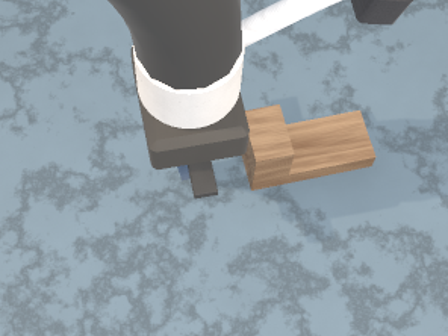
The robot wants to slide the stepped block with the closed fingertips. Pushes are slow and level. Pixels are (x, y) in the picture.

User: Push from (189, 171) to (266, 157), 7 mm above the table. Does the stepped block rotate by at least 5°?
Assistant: No

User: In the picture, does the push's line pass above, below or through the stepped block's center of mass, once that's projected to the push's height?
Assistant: Through it
